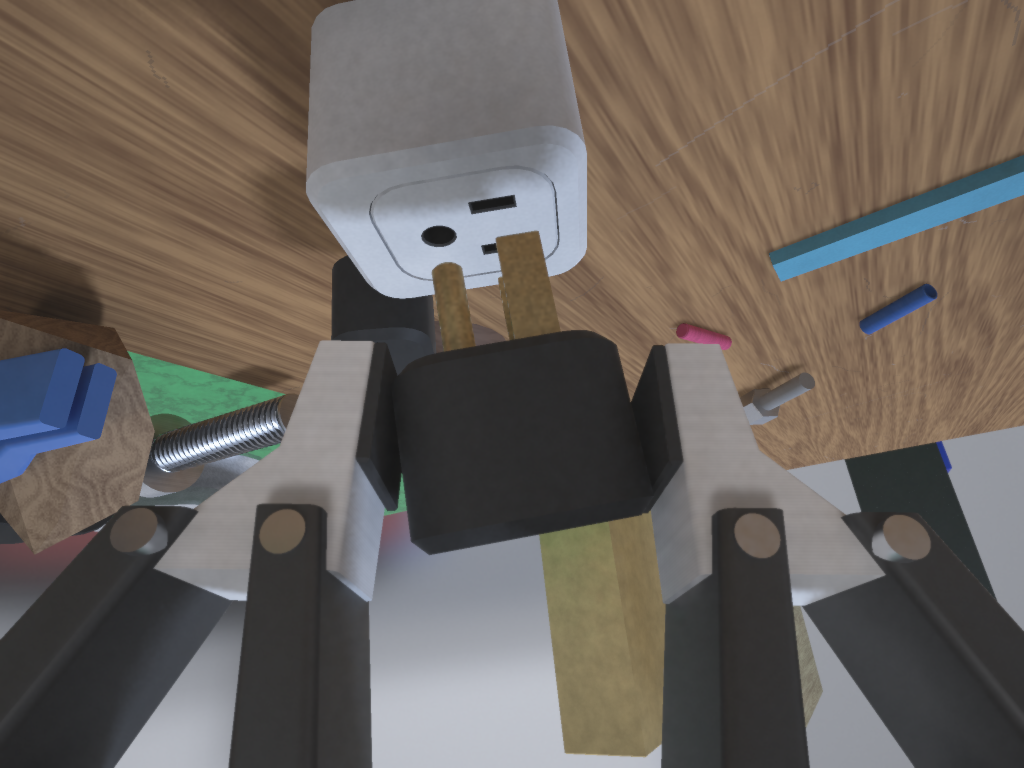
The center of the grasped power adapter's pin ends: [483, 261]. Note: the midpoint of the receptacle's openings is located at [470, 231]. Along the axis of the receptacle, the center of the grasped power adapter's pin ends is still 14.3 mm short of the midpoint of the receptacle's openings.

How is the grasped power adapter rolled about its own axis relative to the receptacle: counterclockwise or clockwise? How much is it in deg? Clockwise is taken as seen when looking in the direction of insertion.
clockwise, 6 deg
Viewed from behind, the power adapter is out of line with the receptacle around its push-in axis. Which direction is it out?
Clockwise
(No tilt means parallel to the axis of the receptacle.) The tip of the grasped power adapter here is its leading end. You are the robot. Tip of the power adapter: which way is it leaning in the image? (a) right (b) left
b
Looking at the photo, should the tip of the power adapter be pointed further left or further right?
It should be pointed further right.
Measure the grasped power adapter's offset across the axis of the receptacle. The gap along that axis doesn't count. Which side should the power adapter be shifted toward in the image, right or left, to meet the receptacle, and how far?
Left, 1.8 mm
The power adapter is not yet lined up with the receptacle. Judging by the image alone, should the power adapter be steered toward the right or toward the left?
Toward the left
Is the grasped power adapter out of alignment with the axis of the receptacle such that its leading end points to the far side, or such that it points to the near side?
near side
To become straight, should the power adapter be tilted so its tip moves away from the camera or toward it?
It should be tilted so its tip moves away from the camera.
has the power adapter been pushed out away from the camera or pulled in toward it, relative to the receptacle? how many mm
pulled in toward the camera, 11.5 mm
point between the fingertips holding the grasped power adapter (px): [518, 379]
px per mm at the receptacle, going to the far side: 3.4
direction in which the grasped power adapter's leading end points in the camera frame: [-0.18, -0.95, 0.26]
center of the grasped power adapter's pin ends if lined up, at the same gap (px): [476, 299]
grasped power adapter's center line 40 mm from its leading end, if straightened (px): [510, 524]
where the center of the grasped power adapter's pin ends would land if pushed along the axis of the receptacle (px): [476, 187]
